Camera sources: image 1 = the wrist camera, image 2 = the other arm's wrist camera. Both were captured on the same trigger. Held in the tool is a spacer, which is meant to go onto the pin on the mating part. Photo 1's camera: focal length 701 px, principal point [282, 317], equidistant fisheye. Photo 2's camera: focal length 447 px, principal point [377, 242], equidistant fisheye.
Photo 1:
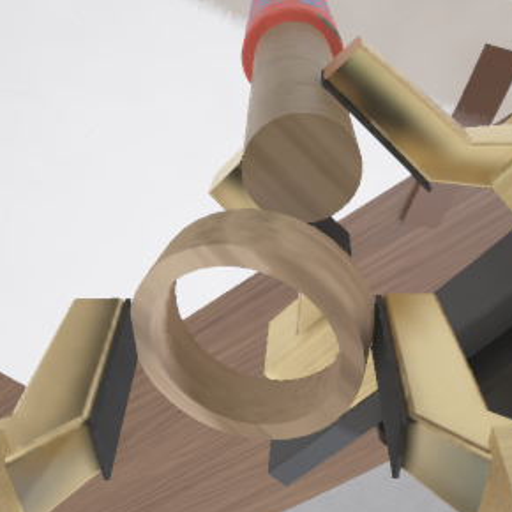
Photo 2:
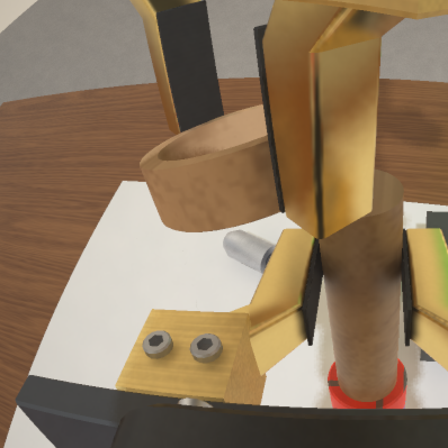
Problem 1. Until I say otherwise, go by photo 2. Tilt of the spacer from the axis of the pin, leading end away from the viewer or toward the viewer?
Toward
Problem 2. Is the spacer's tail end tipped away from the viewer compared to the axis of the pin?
Yes
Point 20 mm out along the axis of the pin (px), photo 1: [308, 242]
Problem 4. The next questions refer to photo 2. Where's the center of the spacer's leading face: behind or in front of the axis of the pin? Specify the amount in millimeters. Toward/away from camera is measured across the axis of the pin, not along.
In front, 5.0 mm
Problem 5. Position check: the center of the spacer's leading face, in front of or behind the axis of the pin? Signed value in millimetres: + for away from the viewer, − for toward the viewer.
-5.0
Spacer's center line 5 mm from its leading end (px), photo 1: [252, 330]
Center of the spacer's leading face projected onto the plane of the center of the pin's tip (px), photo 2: [259, 219]
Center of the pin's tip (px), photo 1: [302, 169]
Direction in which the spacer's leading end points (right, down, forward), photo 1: [0.23, -0.57, 0.79]
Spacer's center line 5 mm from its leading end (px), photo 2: [243, 155]
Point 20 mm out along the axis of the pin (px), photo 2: [354, 86]
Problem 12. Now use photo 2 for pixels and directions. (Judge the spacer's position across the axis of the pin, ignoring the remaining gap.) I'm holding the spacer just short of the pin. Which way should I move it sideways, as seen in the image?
Right.
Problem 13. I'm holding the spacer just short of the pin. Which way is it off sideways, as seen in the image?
Left.
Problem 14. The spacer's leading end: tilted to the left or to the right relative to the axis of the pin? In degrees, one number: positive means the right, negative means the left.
+8
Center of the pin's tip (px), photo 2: [358, 190]
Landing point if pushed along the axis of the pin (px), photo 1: [262, 281]
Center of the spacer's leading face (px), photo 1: [262, 309]
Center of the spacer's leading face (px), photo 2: [252, 183]
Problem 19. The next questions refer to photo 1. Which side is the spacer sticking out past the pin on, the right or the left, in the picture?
left
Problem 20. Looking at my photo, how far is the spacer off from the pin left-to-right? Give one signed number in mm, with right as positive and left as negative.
-5.7 mm
